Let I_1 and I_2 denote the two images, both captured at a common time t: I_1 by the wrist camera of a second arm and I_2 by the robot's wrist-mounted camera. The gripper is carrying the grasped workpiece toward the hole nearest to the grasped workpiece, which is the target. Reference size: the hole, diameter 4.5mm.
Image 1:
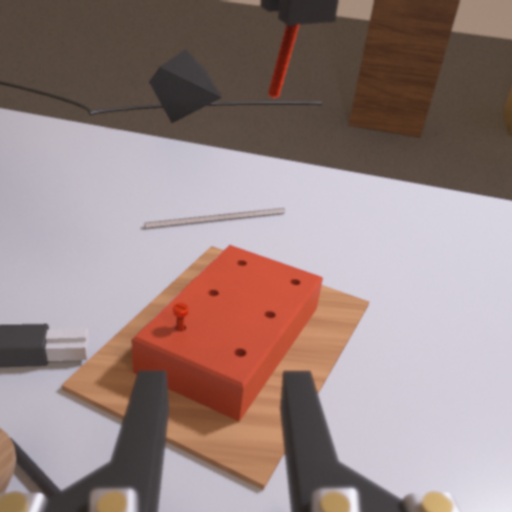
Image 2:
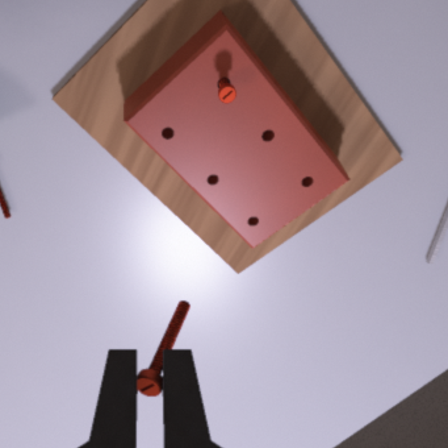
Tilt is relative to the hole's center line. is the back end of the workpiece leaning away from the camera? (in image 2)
no
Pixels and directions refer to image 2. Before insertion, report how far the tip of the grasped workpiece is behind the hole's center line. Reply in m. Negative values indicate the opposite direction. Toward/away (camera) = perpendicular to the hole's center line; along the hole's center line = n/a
0.0013
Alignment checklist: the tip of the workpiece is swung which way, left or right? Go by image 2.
right
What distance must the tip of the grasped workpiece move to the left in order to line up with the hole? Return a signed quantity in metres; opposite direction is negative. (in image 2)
-0.0002
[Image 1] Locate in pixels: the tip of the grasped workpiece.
(273,94)
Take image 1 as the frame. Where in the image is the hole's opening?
(240,352)
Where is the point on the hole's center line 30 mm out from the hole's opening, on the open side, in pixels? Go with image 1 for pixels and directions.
(247,284)
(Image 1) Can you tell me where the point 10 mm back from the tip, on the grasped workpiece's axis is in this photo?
(283,59)
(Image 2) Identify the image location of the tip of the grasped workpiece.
(184,304)
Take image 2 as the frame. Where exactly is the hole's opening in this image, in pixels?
(167,133)
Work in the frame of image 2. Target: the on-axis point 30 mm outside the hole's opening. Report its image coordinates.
(172,174)
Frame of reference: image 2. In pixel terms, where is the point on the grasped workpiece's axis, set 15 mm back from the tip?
(165,348)
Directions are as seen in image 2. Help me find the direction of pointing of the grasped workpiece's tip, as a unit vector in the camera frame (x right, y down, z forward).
[0.32, -0.60, 0.74]
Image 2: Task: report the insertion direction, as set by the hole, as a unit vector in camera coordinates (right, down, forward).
[-0.02, -0.64, 0.77]
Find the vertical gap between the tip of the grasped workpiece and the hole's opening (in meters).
0.0903 m
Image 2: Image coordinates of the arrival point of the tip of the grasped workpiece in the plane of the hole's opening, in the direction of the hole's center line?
(167,136)
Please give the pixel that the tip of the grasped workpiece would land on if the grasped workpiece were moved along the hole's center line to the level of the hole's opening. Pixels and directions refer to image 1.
(243,352)
